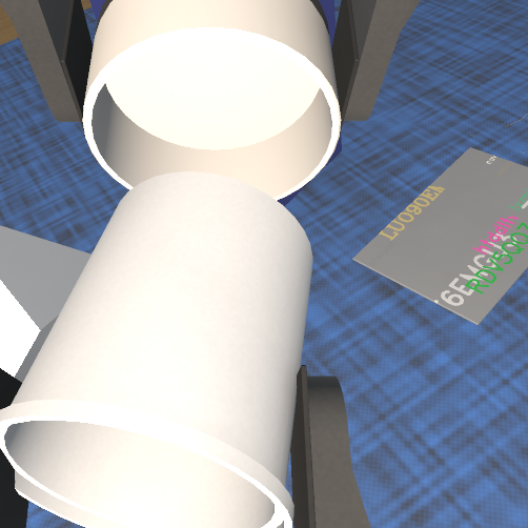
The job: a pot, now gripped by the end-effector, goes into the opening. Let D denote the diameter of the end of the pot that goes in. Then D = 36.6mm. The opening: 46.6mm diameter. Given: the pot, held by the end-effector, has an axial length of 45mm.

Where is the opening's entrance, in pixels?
(212,137)
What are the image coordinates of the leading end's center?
(210,252)
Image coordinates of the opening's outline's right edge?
(330,140)
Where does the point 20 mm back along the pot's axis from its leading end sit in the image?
(182,343)
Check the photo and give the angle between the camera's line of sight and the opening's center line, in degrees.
47
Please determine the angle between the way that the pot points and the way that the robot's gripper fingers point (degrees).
22
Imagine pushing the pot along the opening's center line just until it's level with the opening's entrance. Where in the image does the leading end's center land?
(211,147)
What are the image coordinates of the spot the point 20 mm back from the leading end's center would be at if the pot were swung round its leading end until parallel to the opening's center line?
(209,356)
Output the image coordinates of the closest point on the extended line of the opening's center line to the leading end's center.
(211,243)
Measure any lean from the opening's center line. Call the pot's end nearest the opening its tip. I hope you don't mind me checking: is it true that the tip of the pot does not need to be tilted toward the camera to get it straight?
No
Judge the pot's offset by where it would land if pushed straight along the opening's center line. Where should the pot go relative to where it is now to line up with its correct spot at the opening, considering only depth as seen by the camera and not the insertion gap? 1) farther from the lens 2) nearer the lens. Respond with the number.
2
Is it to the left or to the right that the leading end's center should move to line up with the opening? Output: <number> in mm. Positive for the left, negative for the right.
-0.1
